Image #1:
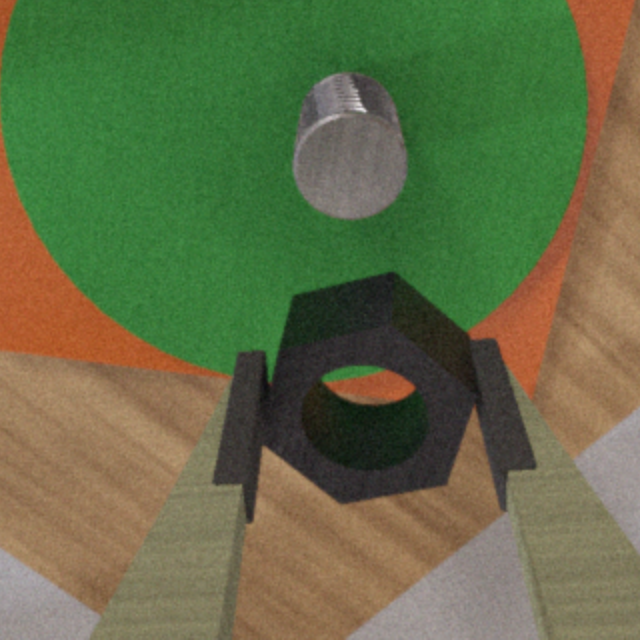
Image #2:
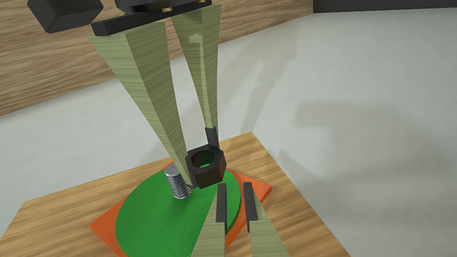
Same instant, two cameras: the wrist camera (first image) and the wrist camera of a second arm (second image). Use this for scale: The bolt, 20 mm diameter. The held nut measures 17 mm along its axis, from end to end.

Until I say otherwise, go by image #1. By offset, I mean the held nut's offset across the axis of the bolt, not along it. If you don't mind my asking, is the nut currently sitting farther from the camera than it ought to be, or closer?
farther
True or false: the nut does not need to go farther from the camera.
True
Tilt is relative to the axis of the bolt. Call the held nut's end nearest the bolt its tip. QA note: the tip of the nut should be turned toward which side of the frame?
Left
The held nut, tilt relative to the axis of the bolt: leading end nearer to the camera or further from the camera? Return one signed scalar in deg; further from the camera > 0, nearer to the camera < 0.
-3
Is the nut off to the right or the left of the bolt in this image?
The right
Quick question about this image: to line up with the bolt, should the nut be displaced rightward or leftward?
It should be displaced leftward.
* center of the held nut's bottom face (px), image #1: (370, 357)
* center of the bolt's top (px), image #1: (350, 168)
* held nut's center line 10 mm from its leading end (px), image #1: (367, 392)
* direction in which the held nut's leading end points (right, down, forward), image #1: [0.09, -0.37, 0.92]
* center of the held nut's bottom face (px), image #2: (206, 172)
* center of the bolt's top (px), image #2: (174, 168)
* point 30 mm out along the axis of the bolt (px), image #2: (164, 142)
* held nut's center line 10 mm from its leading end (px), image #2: (204, 164)
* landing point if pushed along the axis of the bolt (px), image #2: (207, 174)
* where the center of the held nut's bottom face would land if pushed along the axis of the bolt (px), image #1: (370, 351)
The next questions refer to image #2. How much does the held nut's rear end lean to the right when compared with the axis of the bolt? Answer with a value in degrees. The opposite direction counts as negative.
-2
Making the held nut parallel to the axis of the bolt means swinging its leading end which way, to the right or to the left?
left
